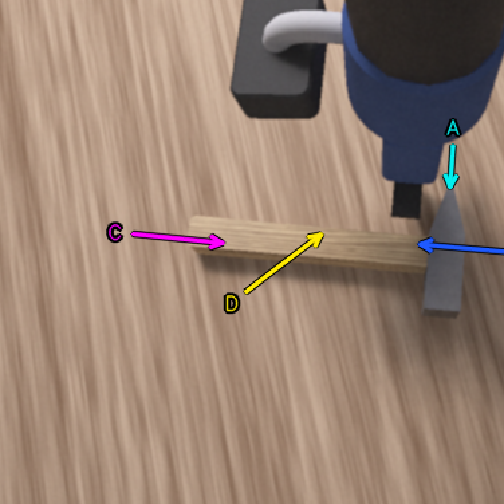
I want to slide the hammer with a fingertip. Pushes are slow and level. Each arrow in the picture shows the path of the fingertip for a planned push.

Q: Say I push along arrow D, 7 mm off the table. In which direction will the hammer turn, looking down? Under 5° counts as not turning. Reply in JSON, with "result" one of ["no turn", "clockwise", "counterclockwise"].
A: {"result": "clockwise"}
